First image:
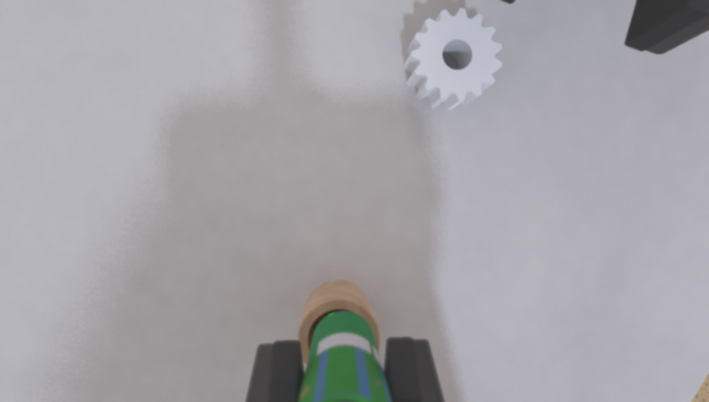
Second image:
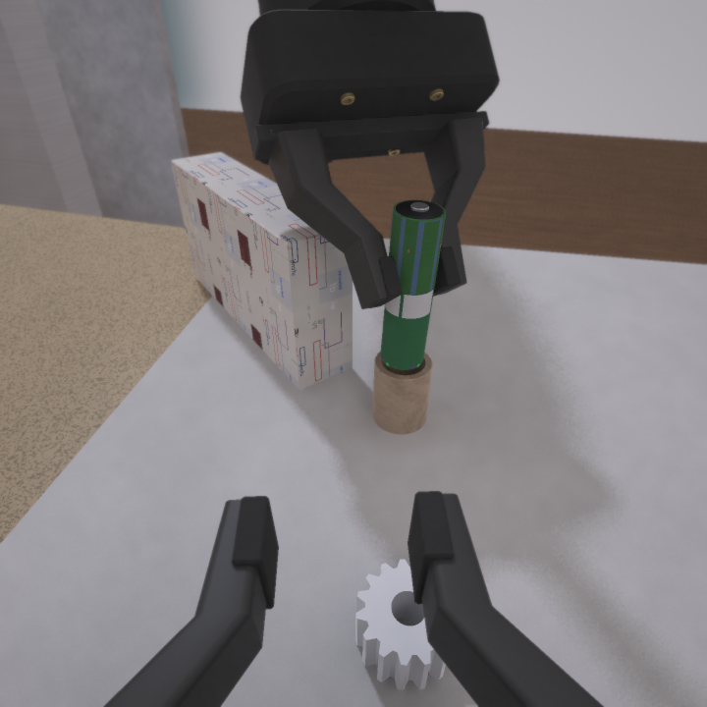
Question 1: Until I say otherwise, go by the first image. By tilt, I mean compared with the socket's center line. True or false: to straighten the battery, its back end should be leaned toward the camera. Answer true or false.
false
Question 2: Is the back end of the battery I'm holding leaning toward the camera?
Yes.
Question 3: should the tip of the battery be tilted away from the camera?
no
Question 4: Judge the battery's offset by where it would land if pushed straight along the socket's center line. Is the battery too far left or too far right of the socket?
right
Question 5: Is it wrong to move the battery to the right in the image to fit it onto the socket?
Yes
